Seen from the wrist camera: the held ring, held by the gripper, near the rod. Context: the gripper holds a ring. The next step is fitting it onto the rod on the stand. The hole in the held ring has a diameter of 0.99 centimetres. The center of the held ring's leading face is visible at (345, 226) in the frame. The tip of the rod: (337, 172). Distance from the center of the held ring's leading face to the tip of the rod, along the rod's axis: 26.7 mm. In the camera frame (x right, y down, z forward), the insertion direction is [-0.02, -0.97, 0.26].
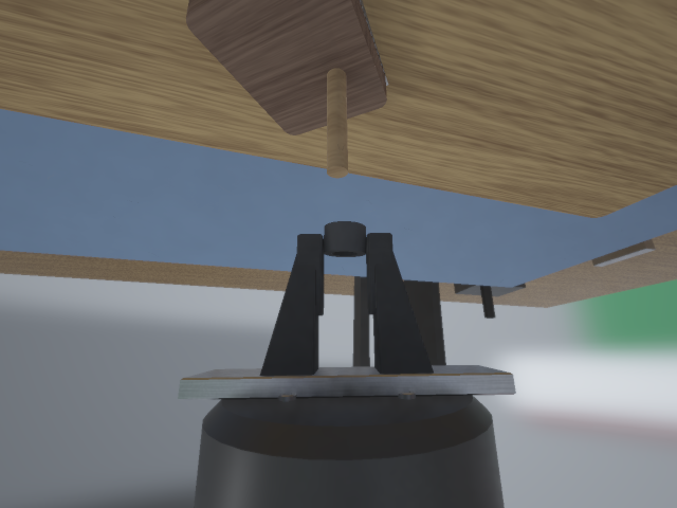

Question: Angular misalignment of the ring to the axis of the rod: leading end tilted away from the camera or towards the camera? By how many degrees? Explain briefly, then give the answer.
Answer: If it were straight, the ring would be seen about 69° from end-on
It's seen about 75° from end-on
Its back end leans 75 - 69 = 6° away from the camera, so its leading end points towards the camera
Answer: 6° towards
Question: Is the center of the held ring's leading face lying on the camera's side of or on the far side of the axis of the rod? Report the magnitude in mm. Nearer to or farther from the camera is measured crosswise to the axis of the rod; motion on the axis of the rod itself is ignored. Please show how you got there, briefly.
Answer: Leading end at (345, 226), rod at (337, 172)
Gap along the axis ≈ 26.7 mm
Pushed straight on, it lands at (344, 165)
Its miss has a component of 7.5 px towards the camera
Scale that way ≈ 1.35 px/mm
Offset = 7.5 / 1.35 = 5.6 mm
Answer: 5.6 mm to the camera's side
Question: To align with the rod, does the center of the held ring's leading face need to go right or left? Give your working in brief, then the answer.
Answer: Leading end at (345, 226), rod at (337, 172)
Gap along the axis ≈ 26.7 mm
Pushed straight on, it lands at (344, 165)
Its miss has a component of 6.8 px right
Scale that way ≈ 2.41 px/mm
Offset = 6.8 / 2.41 = 2.8 mm
Answer: Left
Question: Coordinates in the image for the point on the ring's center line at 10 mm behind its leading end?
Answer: (344, 252)
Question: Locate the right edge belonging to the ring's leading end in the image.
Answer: (365, 227)
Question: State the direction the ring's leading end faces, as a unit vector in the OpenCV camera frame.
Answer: [0.01, -0.99, 0.16]
